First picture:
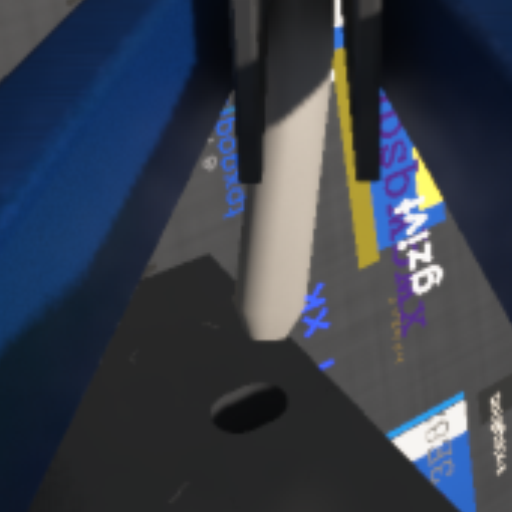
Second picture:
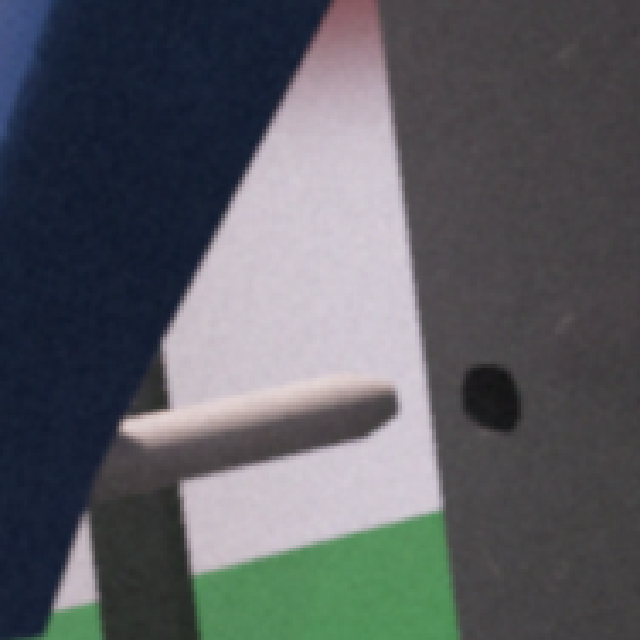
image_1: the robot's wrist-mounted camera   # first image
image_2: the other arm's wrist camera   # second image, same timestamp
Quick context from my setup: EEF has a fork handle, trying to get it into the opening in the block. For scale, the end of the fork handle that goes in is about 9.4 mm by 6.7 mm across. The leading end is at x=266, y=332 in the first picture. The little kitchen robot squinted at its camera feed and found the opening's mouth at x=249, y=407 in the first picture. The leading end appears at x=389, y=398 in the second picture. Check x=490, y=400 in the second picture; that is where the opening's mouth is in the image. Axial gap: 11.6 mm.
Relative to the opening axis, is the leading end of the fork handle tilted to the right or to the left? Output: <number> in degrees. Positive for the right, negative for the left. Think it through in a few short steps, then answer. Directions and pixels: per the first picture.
Leading end at x=266, y=332
30 mm back along its center line: x=291, y=103
If it were straight, that would be at x=244, y=118
The difference has a component of 49.7 px to the right
At about 8.12 px/mm, that's 49.7 / 8.12 = 6.1 mm
Its rear end leans asin(6.1 / 30) = 12° that way, so its leading end points to the left
Answer: -12
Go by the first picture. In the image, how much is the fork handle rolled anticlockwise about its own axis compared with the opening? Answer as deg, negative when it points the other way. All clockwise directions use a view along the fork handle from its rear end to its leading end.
-7
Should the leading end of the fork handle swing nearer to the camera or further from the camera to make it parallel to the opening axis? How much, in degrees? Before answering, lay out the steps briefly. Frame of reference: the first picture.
If it were straight, the fork handle would be seen about 54° from end-on
It's seen about 63° from end-on
Its rear end leans 63 - 54 = 9° further from the camera, so its leading end points nearer to the camera
Answer: 9° further
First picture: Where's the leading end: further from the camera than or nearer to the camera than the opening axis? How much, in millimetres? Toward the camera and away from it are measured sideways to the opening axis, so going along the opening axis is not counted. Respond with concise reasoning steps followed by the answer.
The first picture: leading end at x=266, y=332, opening at x=249, y=407
The second picture: leading end at x=389, y=398, opening at x=490, y=400
Let g be the gap along the axis, d the offset away from the first picture's camera, and s the offset to the right in the first picture
s ≈ 3.2 mm
In the first picture it looks 8.4 mm out along the axis: 0.78 g + 0.63 d - 0.01 s = 8.4
In the second picture it looks -2.5 mm across the axis (down is positive): 0.85 d - 0.53 s = -2.5
Solving: g = 11.6 mm, d = -0.9 mm
Answer: 0.9 mm nearer
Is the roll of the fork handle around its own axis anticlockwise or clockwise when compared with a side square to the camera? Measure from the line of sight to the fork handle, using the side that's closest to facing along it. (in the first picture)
anticlockwise
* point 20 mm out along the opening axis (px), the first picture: x=234, y=273
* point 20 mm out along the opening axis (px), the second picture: x=339, y=432
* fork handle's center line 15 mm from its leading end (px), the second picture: x=254, y=428
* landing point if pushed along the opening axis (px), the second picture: x=474, y=380
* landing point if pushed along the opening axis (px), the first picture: x=274, y=409
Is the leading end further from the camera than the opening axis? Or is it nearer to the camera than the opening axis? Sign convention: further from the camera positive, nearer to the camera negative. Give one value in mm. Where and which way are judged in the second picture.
+2.2
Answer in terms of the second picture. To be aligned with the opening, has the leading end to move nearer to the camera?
yes
